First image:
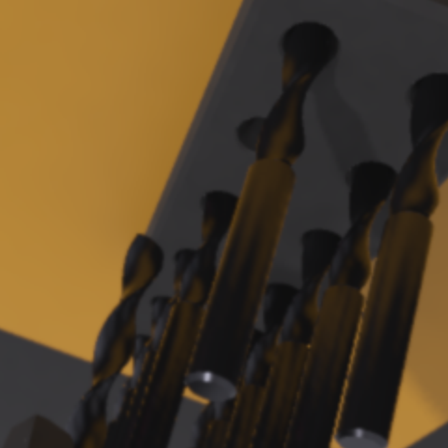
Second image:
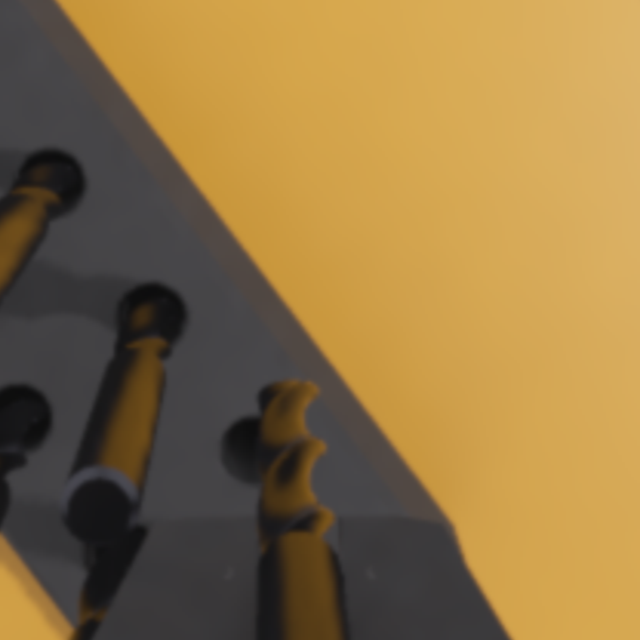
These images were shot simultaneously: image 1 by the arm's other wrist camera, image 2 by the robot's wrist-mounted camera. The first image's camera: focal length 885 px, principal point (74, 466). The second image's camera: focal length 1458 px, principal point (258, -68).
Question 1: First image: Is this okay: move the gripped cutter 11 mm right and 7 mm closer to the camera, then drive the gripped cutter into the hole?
Yes. It's already straight, so go ahead.
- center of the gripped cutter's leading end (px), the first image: (150, 244)
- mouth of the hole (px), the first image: (260, 137)
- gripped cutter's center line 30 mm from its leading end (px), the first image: (90, 420)
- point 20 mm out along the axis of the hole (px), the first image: (227, 246)
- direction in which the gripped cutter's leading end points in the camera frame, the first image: [0.30, -0.89, 0.33]
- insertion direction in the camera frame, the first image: [0.30, -0.89, 0.33]
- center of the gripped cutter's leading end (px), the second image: (287, 394)
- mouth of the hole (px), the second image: (253, 451)
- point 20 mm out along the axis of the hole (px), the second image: (252, 528)
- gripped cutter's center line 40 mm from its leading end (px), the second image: (299, 585)
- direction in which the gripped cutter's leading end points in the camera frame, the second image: [0.00, 0.00, 1.00]
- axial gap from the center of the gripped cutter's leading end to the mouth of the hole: 19 mm
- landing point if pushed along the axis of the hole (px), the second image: (284, 337)
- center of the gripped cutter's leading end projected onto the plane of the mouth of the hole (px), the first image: (183, 146)

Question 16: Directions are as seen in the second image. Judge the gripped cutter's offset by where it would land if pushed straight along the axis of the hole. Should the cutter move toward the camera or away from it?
away

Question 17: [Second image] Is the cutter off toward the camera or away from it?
toward
